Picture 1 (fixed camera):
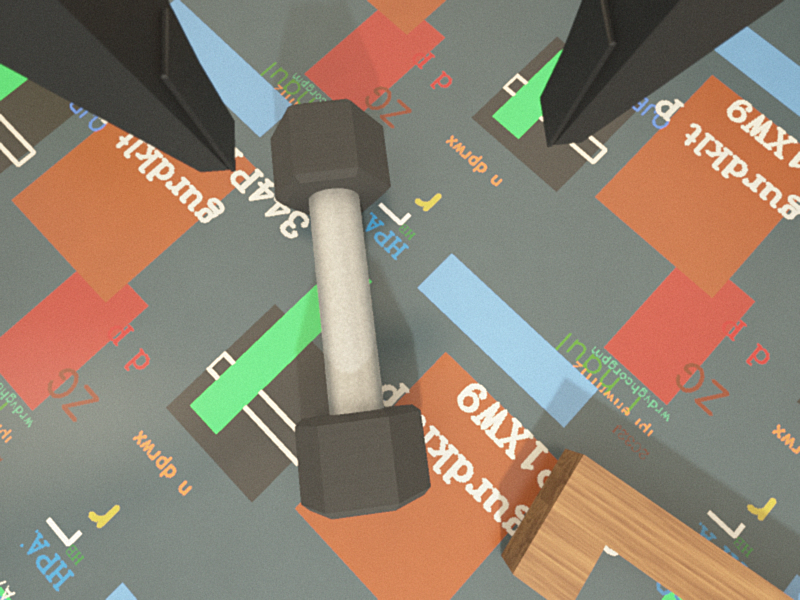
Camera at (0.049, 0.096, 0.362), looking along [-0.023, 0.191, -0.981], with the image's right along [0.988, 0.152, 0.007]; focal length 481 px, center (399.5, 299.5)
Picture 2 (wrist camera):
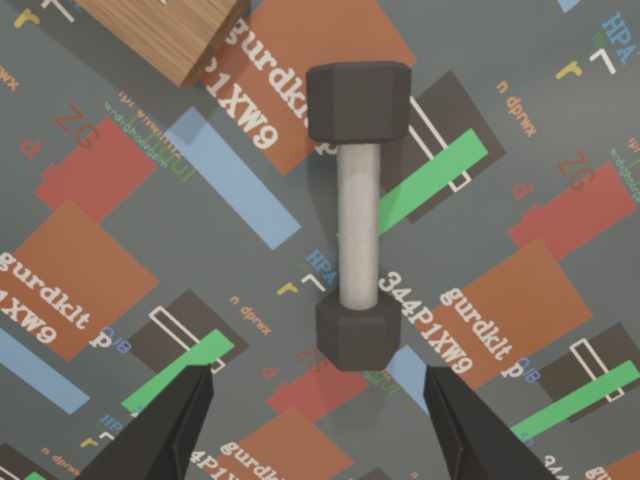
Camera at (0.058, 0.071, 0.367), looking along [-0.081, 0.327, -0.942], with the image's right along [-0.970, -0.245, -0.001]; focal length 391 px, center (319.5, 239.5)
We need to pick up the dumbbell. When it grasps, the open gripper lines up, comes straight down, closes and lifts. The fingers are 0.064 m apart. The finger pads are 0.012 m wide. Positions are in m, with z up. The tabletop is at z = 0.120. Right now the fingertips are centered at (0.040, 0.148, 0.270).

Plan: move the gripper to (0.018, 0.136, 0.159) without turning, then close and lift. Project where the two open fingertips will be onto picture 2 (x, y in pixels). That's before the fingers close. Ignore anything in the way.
(305, 238) and (418, 239)

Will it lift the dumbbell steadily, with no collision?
No.

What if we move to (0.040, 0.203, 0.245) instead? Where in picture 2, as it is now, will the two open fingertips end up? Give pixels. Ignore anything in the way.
(208, 443) and (364, 444)

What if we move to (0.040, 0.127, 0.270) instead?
(224, 320) and (448, 322)

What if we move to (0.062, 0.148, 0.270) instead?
(138, 363) and (352, 364)

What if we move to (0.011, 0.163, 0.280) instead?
(290, 459) and (505, 461)

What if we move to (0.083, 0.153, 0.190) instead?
(165, 259) and (296, 260)

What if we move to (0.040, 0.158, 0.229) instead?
(235, 330) and (390, 331)
